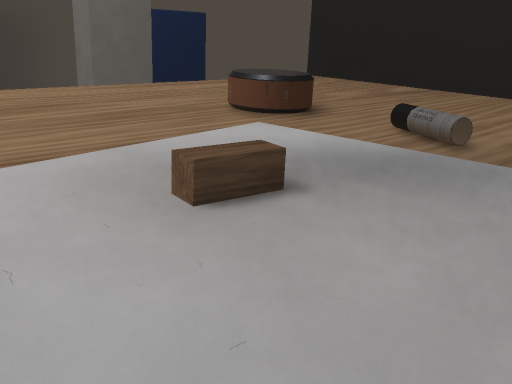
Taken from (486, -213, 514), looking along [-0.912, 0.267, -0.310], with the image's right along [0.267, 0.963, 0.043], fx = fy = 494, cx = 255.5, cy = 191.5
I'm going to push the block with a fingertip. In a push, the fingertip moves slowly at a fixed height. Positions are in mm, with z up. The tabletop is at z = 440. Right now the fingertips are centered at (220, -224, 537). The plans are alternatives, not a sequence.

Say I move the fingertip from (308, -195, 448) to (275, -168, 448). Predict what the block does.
It slides, and turns clockwise by about 20° (seen from above).

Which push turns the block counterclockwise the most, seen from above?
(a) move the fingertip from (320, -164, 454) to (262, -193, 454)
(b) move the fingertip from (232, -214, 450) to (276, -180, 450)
(b)

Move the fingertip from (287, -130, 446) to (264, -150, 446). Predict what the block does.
It slides, and turns counterclockwise by about 30° (seen from above).

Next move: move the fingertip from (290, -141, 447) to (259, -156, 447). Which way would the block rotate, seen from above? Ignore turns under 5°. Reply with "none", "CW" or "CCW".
CCW

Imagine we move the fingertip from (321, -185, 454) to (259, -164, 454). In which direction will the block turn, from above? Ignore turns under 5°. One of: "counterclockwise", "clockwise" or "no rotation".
clockwise

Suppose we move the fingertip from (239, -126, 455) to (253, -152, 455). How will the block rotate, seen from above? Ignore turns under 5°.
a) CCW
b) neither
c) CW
a
